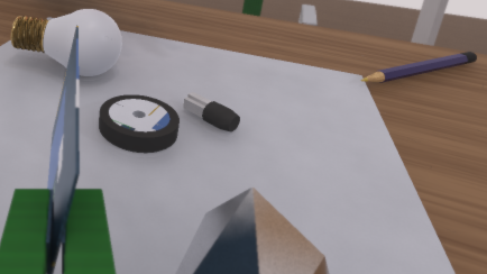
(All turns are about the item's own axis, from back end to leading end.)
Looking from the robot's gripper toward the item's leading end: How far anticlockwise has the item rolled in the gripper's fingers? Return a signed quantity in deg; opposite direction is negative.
-11
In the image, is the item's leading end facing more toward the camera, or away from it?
away
